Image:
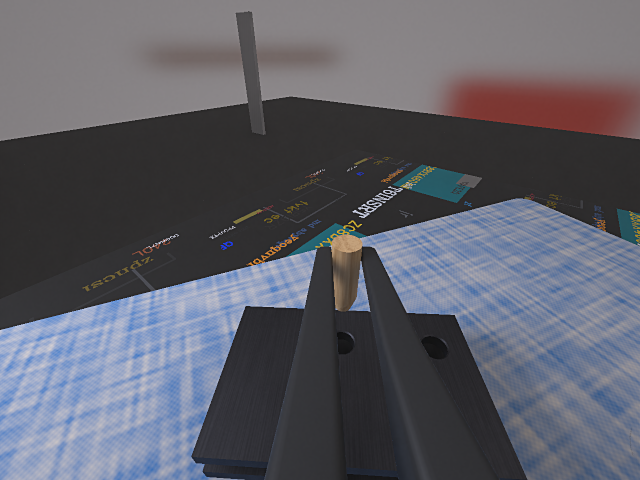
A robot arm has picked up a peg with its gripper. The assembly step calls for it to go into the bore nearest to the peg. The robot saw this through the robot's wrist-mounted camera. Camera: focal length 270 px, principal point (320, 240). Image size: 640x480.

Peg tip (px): (342, 305)
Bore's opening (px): (341, 341)
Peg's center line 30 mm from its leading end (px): (346, 257)
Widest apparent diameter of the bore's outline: 25 px
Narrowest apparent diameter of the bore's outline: 22 px
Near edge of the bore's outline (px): (340, 353)
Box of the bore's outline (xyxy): [329, 331, 354, 353]
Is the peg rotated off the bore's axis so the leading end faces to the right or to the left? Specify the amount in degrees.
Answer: 0°
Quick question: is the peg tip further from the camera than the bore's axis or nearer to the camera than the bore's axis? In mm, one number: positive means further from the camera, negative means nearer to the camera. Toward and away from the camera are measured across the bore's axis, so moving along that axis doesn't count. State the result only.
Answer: 3.5
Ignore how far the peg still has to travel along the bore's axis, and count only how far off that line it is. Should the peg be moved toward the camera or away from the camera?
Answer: toward the camera
